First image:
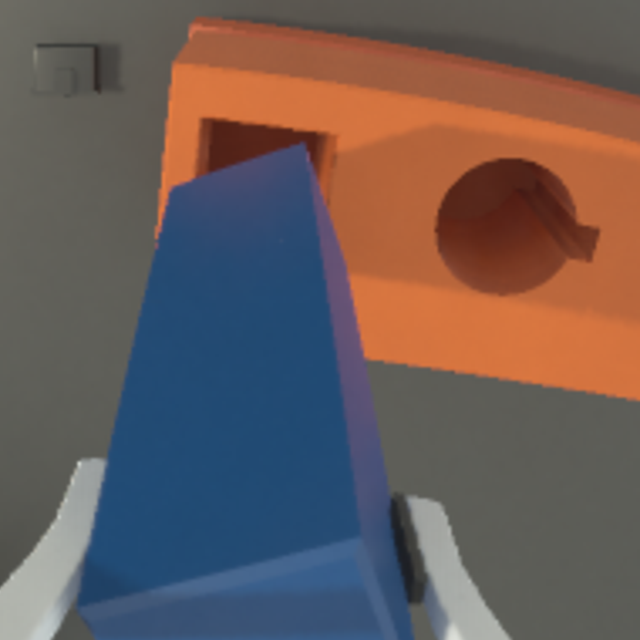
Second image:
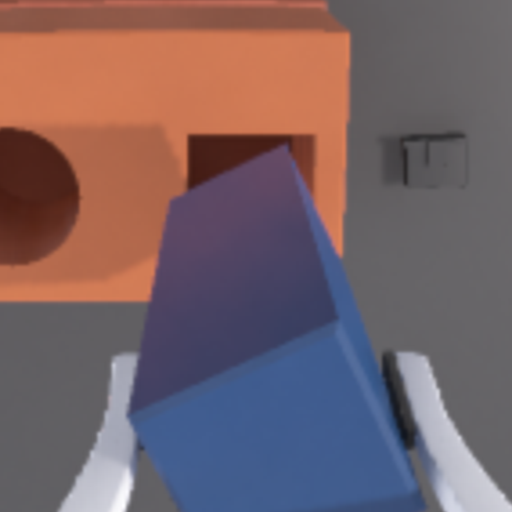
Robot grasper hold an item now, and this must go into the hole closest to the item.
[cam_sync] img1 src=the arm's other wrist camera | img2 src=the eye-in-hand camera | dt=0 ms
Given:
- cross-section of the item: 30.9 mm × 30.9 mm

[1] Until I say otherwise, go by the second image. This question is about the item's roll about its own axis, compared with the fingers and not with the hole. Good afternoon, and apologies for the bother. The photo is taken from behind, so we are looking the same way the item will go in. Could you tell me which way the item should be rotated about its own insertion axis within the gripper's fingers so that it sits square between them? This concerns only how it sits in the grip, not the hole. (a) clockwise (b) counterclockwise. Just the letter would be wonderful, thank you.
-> a
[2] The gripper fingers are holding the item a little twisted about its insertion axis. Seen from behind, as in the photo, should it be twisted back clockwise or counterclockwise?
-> Clockwise
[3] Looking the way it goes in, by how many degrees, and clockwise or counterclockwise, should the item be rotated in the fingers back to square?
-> It should be rotated 26.6° clockwise back to square.
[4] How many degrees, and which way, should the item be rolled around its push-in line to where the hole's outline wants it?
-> 26.6° clockwise.
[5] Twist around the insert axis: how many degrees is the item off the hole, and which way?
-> 26.6°, counterclockwise
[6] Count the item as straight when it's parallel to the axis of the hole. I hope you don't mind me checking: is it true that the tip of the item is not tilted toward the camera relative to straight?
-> Yes
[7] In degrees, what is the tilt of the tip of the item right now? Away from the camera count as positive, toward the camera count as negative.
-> +2.9°
